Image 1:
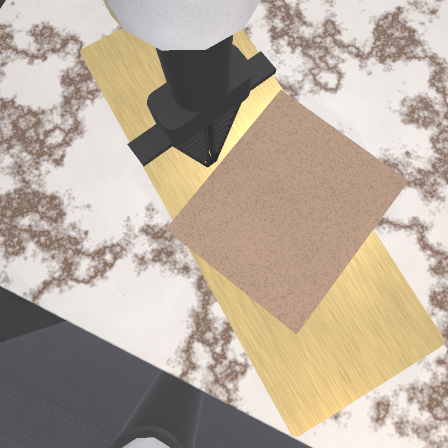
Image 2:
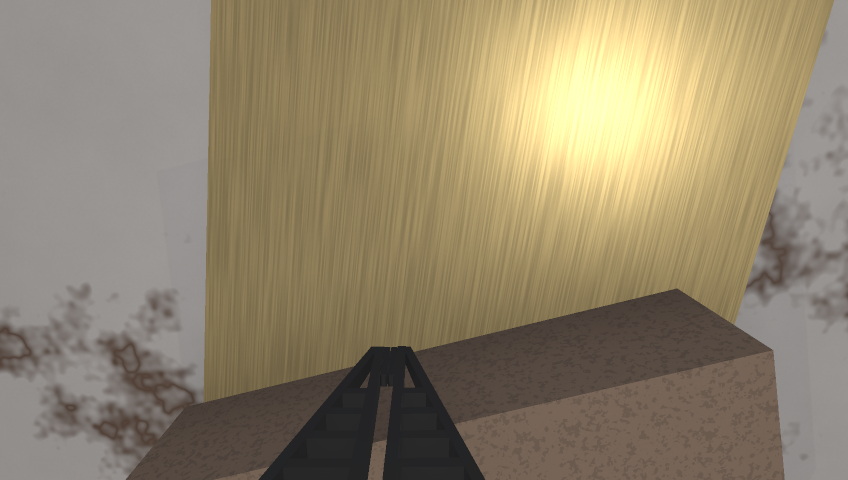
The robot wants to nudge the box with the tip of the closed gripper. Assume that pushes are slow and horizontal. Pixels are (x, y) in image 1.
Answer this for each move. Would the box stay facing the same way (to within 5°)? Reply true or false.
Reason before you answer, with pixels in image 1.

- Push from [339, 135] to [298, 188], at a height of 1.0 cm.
Center of mass: [283, 209]
Looking along the push, its line passes 0.1 cm right of the center of mass.
That leaves almost no lever to turn it.
Answer: true
